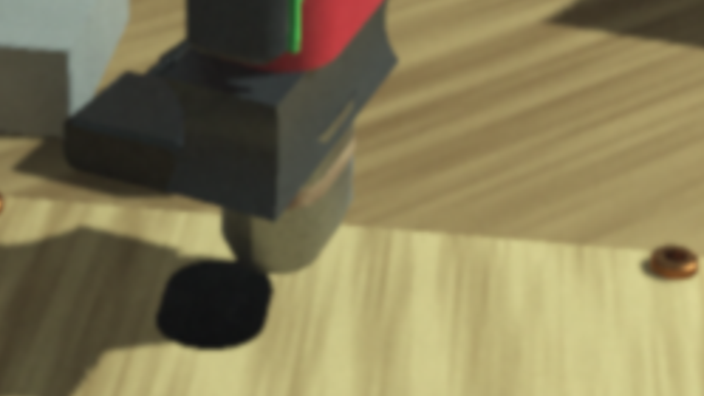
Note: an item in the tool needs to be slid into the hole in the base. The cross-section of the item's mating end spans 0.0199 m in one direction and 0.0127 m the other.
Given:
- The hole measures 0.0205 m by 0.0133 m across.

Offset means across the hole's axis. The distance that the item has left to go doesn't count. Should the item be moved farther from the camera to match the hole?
No

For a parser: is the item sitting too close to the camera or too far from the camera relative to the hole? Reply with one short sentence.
It is too far from the camera.

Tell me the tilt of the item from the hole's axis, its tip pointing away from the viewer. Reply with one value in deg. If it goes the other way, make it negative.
6

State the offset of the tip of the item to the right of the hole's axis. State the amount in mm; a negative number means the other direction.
8.4

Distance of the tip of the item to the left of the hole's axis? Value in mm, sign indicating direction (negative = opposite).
-8.4

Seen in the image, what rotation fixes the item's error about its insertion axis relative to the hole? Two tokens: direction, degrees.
anticlockwise 17

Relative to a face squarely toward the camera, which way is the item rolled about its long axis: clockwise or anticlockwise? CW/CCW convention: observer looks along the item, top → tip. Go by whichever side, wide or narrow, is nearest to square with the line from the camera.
clockwise
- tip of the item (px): (286, 232)
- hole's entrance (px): (215, 303)
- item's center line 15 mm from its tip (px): (288, 129)
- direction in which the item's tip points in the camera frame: [-0.03, 0.82, 0.57]
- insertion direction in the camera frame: [-0.04, 0.88, 0.48]
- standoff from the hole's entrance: 8.0 mm
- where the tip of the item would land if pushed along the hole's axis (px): (284, 289)
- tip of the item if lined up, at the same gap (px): (216, 246)
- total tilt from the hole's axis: 6 degrees
